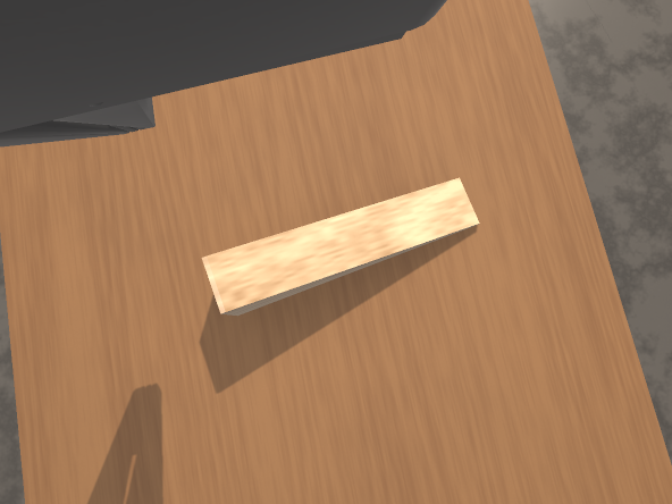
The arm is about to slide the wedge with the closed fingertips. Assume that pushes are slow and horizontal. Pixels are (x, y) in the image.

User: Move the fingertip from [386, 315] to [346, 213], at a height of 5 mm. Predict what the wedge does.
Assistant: It slides, and turns counterclockwise by about 30° (seen from above).
